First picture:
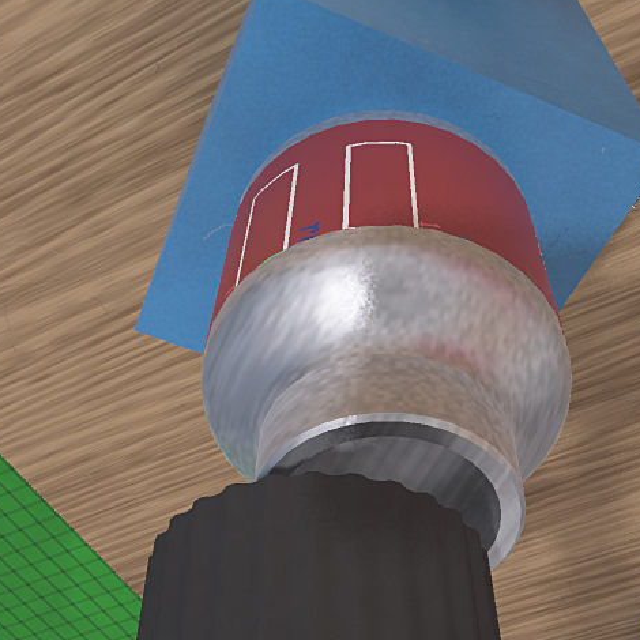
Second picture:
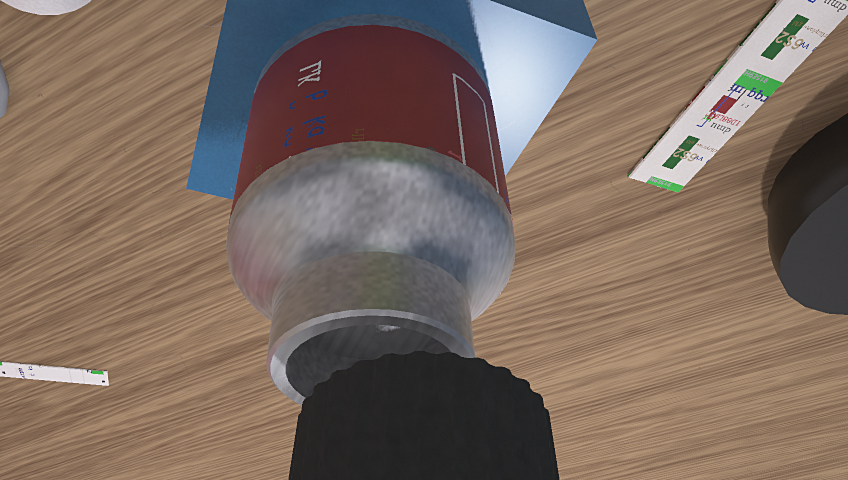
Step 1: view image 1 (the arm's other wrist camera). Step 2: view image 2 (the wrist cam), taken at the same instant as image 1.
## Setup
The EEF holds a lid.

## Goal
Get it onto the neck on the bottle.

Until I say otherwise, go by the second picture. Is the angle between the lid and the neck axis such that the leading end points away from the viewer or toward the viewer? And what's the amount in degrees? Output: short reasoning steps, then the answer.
If it were straight, the lid would be seen about 64° from end-on
It's seen about 57° from end-on
Its back end leans 64 - 57 = 7° toward the viewer, so its leading end points away from the viewer
Answer: Away, 7°
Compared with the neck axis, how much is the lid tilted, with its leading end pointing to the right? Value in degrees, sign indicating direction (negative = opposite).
+3
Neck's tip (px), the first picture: (387, 520)
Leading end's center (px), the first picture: (318, 577)
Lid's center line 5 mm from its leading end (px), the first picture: (318, 617)
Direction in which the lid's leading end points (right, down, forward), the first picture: [0.00, -0.67, 0.74]
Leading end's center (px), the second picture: (423, 430)
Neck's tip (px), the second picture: (372, 373)
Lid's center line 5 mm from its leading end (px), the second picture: (423, 459)
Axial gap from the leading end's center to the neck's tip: 9.9 mm
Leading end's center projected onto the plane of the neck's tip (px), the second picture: (421, 374)
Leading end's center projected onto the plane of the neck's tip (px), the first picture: (322, 513)
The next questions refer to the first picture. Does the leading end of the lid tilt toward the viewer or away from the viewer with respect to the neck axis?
Toward
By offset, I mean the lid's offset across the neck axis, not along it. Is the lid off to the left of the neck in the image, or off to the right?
It's off to the left.
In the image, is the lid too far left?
Yes
